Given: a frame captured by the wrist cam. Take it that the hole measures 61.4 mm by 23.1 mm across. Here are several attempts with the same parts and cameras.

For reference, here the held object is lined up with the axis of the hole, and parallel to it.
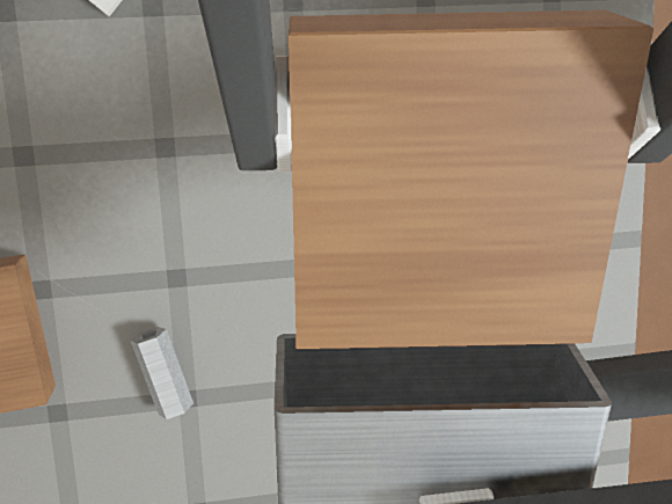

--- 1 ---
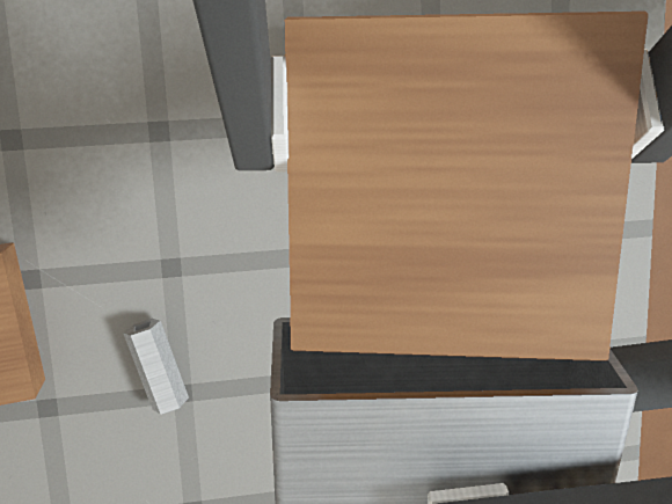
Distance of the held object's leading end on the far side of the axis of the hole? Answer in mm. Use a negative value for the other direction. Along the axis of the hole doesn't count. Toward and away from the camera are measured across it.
+0.9
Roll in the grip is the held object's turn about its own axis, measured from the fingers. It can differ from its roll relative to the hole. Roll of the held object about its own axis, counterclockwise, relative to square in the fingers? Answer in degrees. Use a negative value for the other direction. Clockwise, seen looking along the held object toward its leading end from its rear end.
-6
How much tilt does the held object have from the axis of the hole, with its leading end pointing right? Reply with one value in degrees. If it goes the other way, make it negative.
+2
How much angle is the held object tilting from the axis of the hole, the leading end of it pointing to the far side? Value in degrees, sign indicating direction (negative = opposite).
-10

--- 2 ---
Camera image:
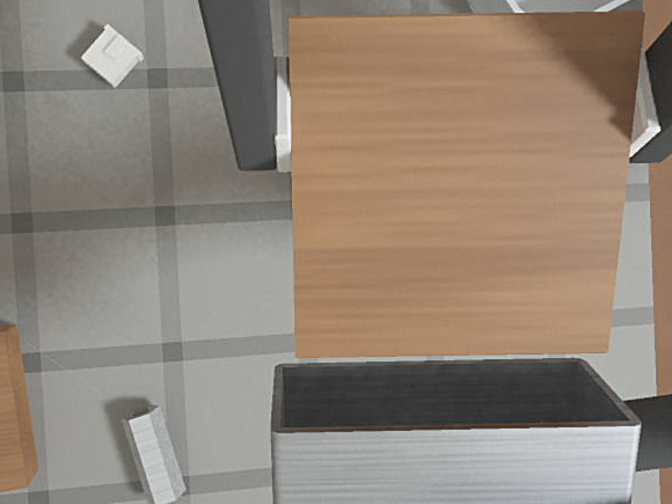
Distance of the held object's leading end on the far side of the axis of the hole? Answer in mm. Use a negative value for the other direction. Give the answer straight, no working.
+2.2
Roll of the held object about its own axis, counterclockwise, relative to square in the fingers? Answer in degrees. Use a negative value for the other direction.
0
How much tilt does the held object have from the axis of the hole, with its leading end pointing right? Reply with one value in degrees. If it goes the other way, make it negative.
0
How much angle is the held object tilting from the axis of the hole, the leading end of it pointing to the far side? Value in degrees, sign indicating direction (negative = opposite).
0

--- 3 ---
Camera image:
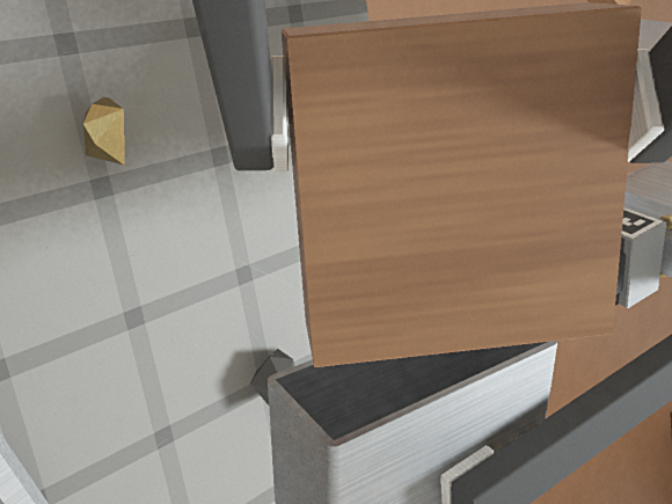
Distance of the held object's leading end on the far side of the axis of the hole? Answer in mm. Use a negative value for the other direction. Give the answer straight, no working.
-15.1
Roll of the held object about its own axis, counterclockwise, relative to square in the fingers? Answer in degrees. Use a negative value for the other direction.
+4
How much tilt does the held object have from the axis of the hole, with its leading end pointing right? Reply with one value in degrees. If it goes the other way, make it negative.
+4
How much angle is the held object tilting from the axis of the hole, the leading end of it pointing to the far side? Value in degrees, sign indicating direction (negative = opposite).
-4

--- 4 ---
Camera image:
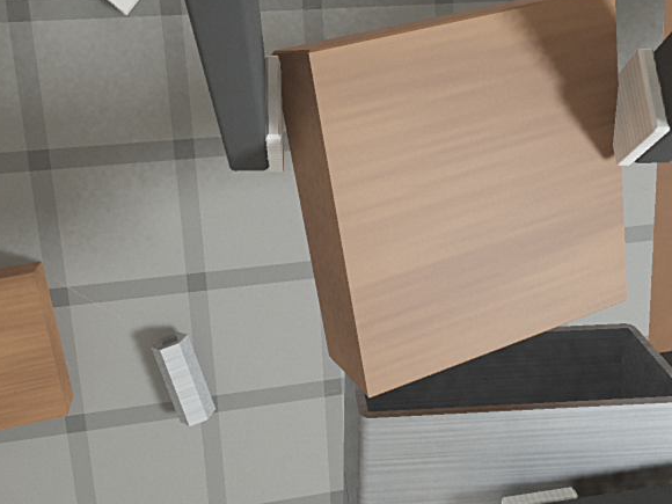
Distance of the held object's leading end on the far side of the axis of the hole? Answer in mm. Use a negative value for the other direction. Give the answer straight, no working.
-5.8
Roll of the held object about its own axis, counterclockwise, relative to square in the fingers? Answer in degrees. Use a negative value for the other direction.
+20
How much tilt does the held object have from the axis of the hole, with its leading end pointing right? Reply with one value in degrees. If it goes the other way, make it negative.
+11
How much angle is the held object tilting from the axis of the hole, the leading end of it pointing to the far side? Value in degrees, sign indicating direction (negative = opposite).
-4

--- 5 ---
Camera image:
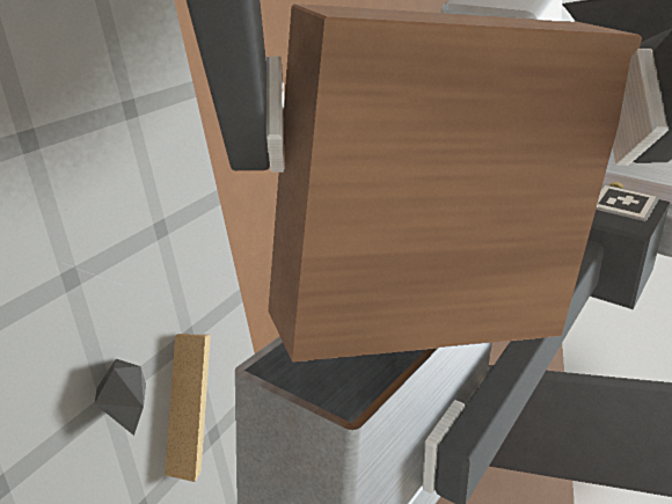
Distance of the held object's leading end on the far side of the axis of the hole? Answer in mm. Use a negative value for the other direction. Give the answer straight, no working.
-3.6
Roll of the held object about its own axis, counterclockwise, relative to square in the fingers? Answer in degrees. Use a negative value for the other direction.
+16
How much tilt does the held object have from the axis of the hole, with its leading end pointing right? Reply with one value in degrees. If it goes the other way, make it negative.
-3
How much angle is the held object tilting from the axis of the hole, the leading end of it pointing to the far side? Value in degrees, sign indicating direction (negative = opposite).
-2

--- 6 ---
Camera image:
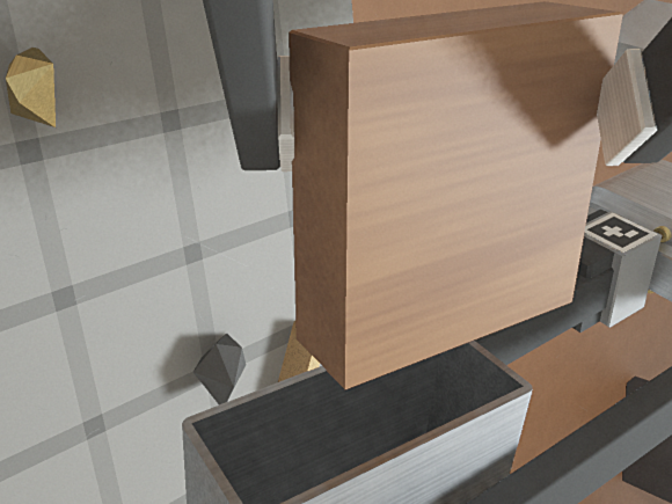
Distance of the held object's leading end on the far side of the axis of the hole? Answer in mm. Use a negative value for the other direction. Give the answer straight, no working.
+16.1
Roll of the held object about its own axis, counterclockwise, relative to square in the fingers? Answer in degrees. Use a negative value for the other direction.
+29
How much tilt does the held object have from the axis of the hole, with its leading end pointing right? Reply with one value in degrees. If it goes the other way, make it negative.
+4
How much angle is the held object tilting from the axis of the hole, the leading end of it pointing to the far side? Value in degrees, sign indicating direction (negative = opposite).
-2

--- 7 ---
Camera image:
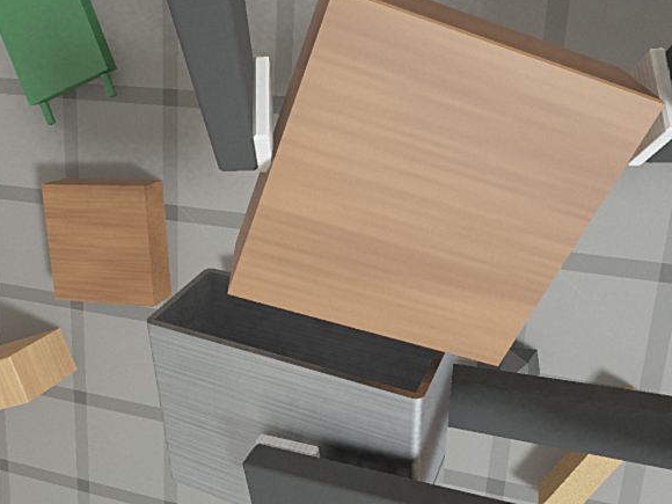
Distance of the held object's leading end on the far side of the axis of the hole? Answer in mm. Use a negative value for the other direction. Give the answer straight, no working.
-8.2
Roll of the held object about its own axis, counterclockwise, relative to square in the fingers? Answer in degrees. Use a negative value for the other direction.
-1
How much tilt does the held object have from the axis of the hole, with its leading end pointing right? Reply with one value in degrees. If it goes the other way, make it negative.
-20
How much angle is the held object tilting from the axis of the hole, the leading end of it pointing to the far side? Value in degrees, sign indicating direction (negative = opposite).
+3
